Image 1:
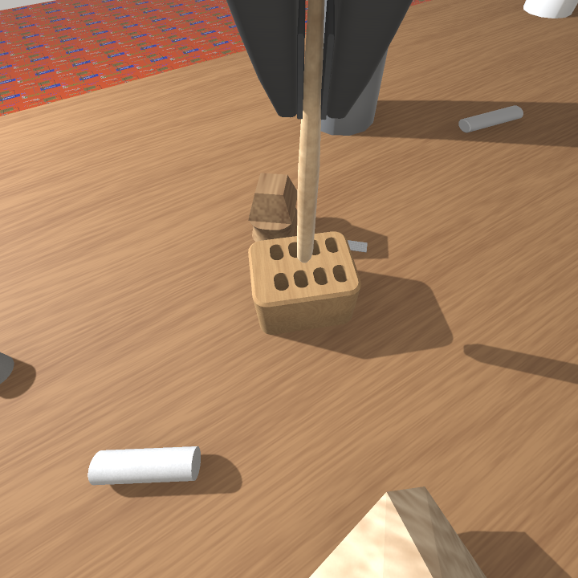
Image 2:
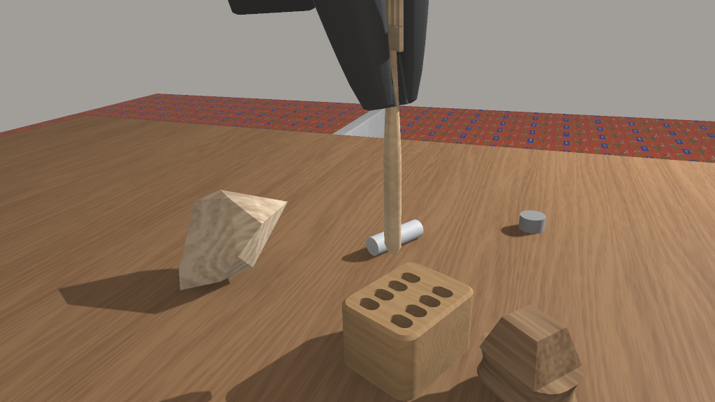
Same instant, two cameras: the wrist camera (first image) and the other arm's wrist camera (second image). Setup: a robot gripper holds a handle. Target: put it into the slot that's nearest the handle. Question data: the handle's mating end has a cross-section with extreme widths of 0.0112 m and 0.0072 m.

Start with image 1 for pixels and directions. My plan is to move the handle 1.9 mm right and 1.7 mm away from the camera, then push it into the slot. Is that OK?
No. That move goes the wrong way. Roll the handle 24° counterclockwise, as seen from its tail end. Move the handle 1.9 mm left and 1.7 mm away from the camera. Then slide it straight in.

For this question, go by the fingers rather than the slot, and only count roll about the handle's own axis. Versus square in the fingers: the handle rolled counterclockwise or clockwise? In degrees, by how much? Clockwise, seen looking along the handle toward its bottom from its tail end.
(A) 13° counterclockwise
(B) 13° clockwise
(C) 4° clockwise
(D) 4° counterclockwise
B
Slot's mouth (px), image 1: (301, 278)
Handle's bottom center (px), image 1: (304, 257)
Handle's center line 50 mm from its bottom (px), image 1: (308, 174)
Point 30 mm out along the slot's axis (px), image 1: (301, 244)
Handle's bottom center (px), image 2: (392, 251)
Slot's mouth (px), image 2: (397, 285)
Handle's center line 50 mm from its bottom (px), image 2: (392, 163)
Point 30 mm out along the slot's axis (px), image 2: (397, 237)
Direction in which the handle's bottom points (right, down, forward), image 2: [0.04, 0.91, 0.41]
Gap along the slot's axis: 21.6 mm
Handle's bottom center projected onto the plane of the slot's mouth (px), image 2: (392, 285)
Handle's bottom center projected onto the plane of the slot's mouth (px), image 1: (304, 281)

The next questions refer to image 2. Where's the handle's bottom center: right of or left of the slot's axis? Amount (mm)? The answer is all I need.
Left, 2.5 mm

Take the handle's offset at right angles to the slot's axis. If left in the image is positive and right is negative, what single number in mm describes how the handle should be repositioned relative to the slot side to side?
-2.5 mm
